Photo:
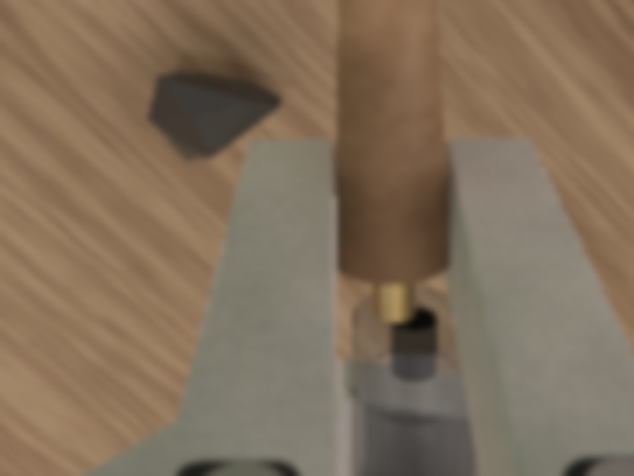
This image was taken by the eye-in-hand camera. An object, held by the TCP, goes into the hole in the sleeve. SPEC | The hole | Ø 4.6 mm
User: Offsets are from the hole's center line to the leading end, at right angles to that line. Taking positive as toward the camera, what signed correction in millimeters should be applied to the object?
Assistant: -7.4 mm
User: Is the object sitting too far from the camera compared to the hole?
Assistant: No
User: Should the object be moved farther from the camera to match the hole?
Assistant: Yes
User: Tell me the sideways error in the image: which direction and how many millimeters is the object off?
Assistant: Left, 2.0 mm
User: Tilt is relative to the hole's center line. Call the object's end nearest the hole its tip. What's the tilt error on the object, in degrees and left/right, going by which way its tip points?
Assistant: 2° right
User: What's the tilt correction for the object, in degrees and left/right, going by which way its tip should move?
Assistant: 2° left
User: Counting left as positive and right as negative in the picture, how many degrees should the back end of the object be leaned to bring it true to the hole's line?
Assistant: -2°
